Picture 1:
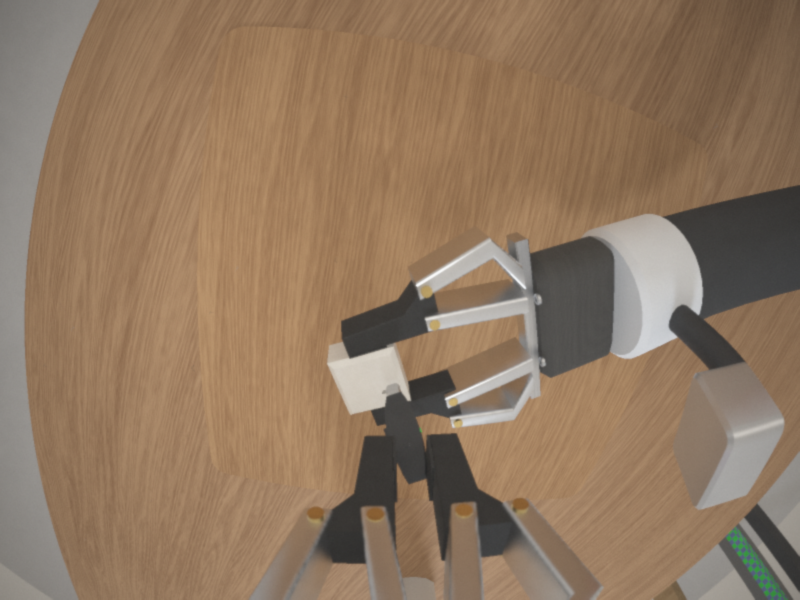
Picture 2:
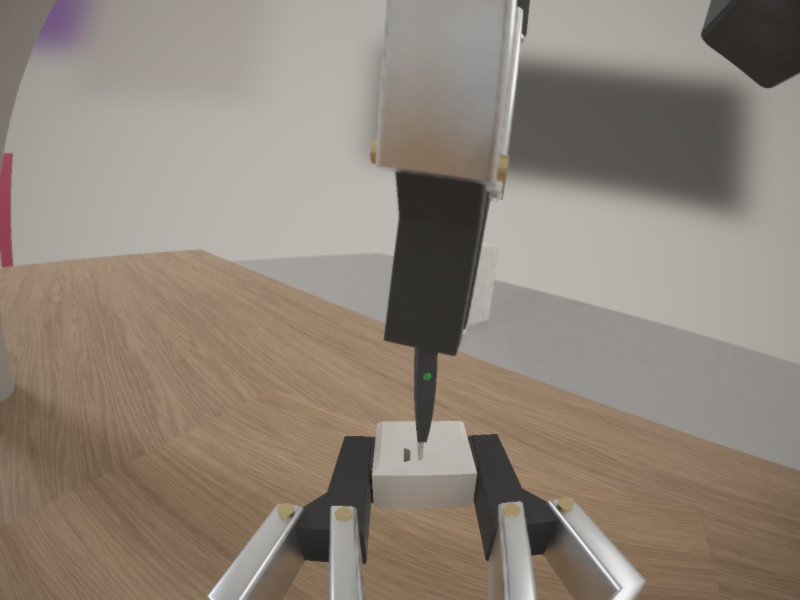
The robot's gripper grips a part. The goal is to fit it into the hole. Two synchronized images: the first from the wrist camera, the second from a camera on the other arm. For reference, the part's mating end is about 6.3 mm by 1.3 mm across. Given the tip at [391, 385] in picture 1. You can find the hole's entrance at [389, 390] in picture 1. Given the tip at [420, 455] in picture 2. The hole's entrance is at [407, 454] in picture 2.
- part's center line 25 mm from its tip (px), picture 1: [401, 424]
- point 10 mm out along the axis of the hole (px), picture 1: [390, 406]
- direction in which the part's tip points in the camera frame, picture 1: [-0.17, -0.41, 0.90]
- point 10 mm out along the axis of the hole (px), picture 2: [407, 427]
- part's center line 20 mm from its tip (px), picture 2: [423, 400]
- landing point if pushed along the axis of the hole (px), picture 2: [419, 458]
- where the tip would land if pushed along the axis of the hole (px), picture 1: [391, 383]

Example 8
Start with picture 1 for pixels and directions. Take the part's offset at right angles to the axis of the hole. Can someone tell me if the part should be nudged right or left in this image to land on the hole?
It should be nudged left.

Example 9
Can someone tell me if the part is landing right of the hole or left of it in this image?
It's landing right of it.

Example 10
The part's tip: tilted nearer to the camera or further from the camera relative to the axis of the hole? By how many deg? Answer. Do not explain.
2° further

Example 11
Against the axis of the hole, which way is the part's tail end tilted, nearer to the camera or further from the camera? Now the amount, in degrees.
2° nearer

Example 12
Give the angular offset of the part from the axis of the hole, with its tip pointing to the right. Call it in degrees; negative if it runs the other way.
-5

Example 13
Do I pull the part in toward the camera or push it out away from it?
Push it out away from the camera, 4 mm.

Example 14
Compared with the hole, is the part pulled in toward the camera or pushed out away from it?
Pulled in

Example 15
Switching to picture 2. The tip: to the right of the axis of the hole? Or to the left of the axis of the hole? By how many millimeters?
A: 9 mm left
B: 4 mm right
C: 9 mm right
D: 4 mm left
B
